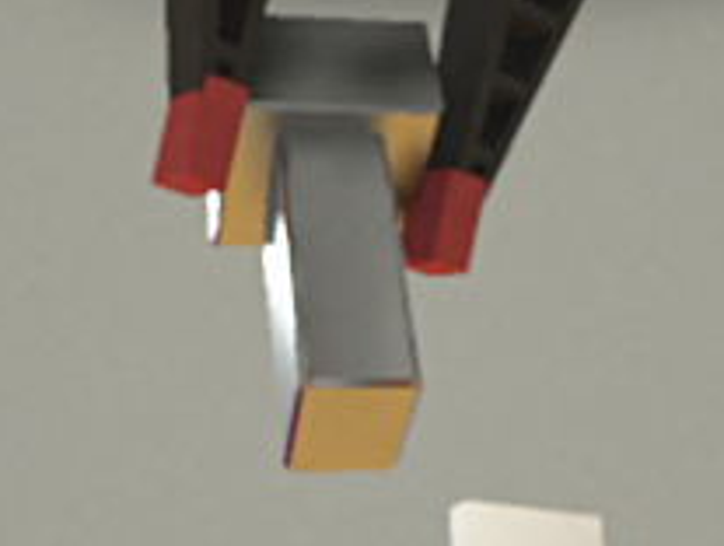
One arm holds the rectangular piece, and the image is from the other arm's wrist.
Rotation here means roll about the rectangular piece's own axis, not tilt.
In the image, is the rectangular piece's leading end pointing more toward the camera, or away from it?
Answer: Toward
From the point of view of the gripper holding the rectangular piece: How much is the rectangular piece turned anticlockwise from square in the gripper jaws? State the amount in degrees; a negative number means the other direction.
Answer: -25
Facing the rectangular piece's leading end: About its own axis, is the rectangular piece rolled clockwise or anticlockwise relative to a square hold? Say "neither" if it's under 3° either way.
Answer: Anticlockwise
